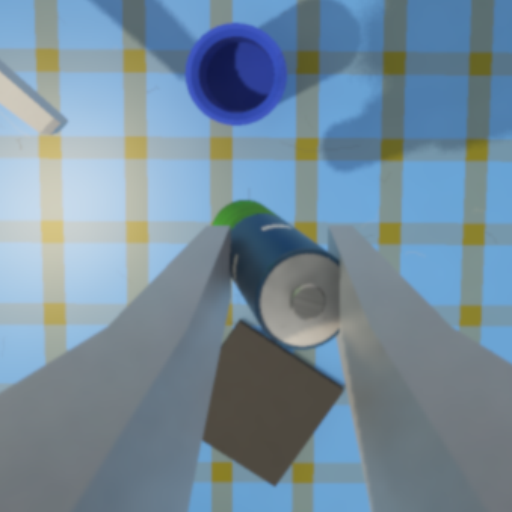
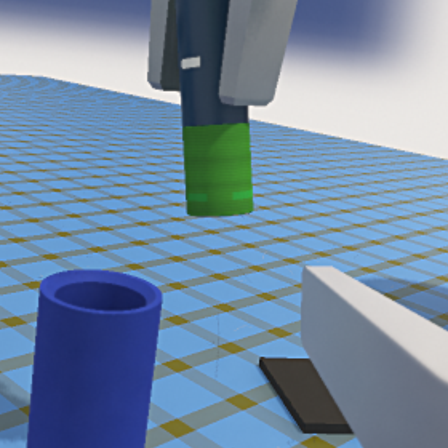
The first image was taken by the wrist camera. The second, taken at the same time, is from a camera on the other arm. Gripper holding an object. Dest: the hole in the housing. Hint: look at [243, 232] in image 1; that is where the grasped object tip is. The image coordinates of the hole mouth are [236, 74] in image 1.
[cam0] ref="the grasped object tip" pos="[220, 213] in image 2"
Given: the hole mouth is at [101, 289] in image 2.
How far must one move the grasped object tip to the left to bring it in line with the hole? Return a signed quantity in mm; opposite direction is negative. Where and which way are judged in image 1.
2.0
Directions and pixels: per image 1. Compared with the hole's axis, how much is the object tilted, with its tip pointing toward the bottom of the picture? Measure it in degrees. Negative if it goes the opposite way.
1
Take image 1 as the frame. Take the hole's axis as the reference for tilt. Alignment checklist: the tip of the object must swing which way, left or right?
right
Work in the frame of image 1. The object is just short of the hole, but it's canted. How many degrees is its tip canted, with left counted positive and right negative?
+12°
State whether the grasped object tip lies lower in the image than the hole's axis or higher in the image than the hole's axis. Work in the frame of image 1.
lower
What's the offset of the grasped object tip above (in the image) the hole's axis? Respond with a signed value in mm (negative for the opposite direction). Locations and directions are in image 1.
-33.4
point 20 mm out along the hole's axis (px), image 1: [230, 72]
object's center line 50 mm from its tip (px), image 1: [306, 300]
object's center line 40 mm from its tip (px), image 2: [210, 25]
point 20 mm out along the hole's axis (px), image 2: [112, 184]
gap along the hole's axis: 11.0 mm
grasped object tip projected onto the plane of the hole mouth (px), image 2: [213, 262]
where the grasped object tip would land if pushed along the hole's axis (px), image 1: [246, 222]
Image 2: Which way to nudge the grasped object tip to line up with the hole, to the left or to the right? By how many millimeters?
left, 21.5 mm
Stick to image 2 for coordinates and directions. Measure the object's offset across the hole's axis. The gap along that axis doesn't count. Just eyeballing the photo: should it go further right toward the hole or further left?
It should go further left.
